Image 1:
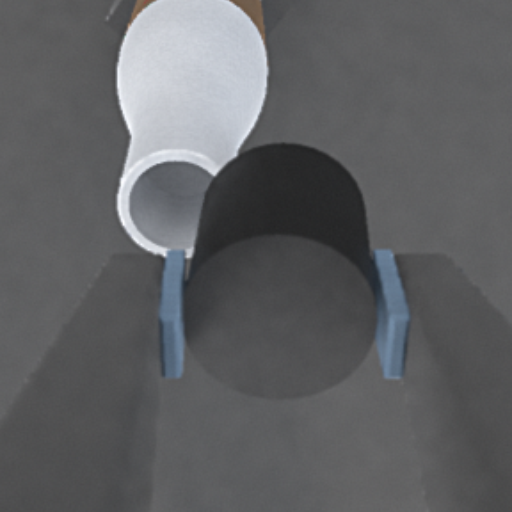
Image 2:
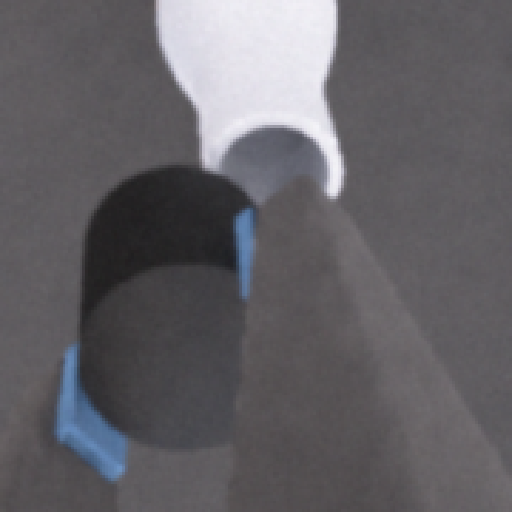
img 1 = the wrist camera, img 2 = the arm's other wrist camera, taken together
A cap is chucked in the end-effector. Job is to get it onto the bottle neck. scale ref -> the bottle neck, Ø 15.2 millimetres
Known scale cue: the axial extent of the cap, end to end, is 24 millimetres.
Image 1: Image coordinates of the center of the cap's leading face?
[283, 218]

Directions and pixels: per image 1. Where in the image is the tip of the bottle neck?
[177, 206]

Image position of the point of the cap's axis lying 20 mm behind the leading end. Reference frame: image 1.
[279, 303]

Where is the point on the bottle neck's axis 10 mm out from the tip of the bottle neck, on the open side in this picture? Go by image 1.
[173, 242]

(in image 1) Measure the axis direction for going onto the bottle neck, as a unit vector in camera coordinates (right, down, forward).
[0.00, -0.53, 0.85]

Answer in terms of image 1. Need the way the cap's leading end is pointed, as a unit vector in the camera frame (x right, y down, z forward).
[0.07, -0.55, 0.83]

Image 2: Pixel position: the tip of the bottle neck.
[273, 176]

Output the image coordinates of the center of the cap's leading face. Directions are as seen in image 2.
[176, 249]

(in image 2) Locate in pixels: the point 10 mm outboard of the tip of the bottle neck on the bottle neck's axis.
[280, 220]

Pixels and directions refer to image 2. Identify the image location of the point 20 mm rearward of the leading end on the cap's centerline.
[184, 341]

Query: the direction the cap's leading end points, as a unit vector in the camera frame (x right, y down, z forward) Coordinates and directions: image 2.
[-0.04, -0.44, 0.90]

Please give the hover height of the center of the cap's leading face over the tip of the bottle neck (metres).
0.0015 m

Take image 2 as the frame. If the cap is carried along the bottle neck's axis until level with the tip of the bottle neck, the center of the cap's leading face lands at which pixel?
[176, 242]

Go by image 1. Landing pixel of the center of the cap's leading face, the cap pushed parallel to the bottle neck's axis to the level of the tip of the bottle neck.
[282, 213]

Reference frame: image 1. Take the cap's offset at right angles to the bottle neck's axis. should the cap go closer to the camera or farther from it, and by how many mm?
closer to the camera, 0.9 mm

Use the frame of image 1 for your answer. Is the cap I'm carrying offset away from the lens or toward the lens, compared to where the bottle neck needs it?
It's offset away from the lens.

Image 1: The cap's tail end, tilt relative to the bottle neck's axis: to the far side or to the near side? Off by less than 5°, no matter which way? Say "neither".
neither

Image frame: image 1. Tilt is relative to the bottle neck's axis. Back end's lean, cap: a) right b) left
b

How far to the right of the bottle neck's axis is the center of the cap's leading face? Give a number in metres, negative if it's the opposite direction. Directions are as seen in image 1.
0.0134

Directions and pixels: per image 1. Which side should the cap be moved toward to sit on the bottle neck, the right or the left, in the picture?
left
